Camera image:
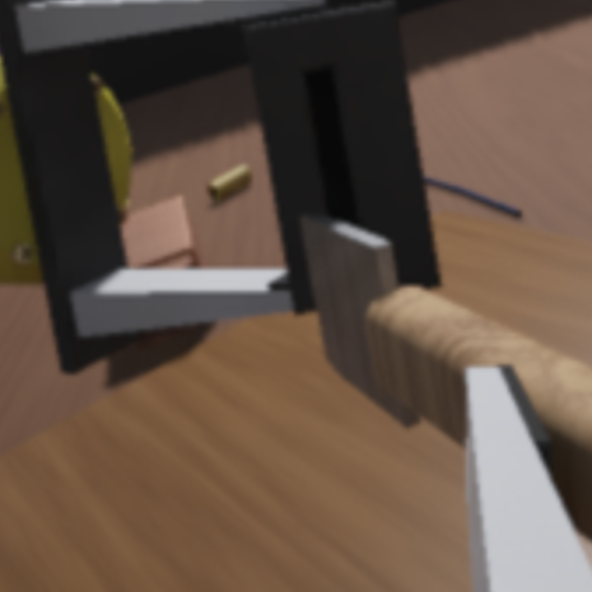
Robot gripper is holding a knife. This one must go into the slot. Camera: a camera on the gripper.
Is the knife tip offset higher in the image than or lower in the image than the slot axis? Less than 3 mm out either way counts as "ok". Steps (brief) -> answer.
Leading end at (315, 286), slot at (331, 151)
Gap along the axis ≈ 6.4 mm
Pushed straight in, it lands at (316, 276)
Its miss has a component of 124.6 px toward the bottom of the picture
Scale that way ≈ 5.43 px/mm
Offset = 124.6 / 5.43 = 22.9 mm
So: Lower
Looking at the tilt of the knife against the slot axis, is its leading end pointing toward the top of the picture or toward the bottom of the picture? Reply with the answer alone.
Down
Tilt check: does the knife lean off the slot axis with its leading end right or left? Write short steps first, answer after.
Leading end at (315, 286)
50 mm back along its center line: (439, 360)
If it were straight, that would be at (309, 398)
The difference has a component of 131.9 px right
At about 7.75 px/mm, that's 131.9 / 7.75 = 17.0 mm
Its back end leans asin(17.0 / 50) = 20° that way, so its leading end points left
So: Left
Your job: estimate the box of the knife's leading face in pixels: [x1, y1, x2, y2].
[299, 214, 331, 358]
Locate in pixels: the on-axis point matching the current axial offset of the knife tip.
(331, 157)
